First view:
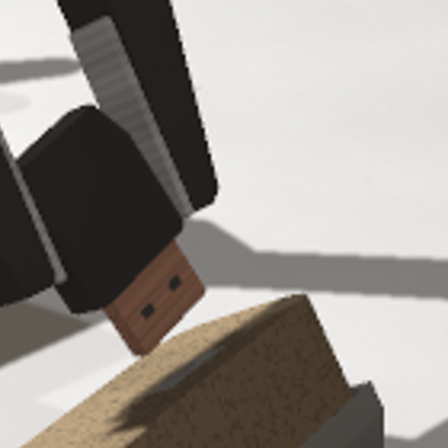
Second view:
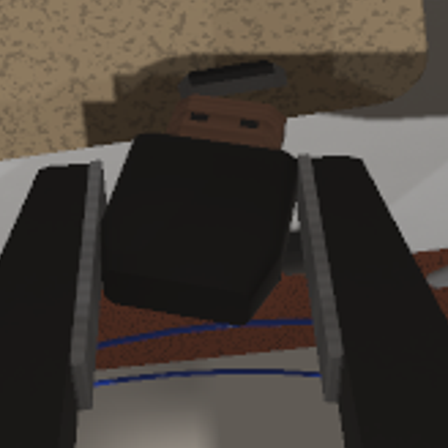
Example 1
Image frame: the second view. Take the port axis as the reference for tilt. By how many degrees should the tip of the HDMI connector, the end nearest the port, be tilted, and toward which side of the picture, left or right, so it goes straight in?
12° to the left
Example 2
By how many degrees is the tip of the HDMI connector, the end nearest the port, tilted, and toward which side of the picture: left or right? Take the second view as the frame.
12° to the right
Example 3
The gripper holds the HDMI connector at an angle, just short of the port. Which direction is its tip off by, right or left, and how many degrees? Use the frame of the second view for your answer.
Right, 12 degrees
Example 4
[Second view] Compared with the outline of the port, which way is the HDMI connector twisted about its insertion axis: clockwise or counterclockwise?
It's twisted clockwise.
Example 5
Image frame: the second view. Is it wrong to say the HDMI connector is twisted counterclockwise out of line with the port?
Yes
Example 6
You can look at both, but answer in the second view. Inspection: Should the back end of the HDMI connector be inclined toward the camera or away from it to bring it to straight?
The back end should be inclined 3° toward the camera.
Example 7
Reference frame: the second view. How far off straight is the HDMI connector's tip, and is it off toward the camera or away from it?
3°, toward the camera
